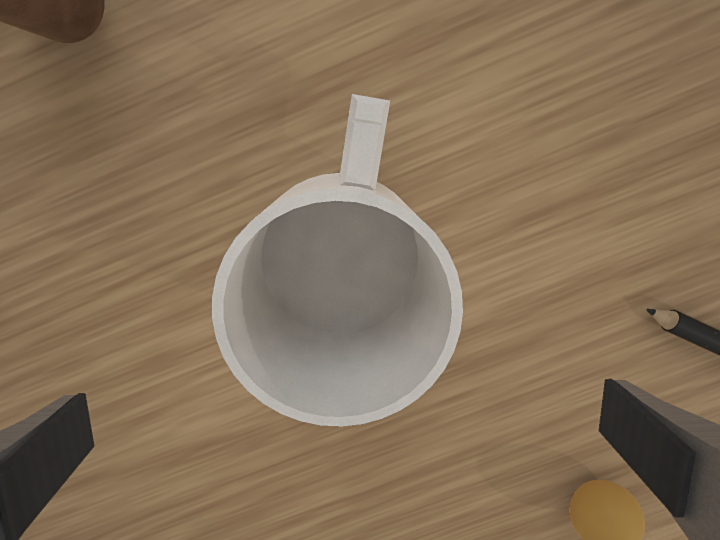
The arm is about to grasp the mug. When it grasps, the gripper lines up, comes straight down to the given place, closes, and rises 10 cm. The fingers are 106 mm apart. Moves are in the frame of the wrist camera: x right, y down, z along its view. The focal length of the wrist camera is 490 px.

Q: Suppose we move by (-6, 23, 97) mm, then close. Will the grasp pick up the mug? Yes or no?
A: No
